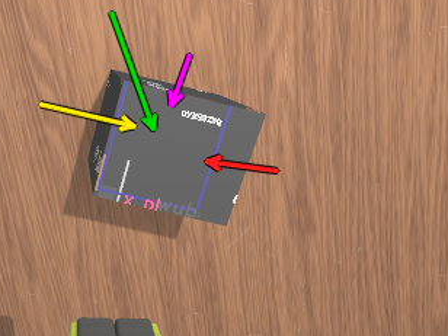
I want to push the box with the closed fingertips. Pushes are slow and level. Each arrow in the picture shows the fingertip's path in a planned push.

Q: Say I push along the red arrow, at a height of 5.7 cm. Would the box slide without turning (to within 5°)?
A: Yes.
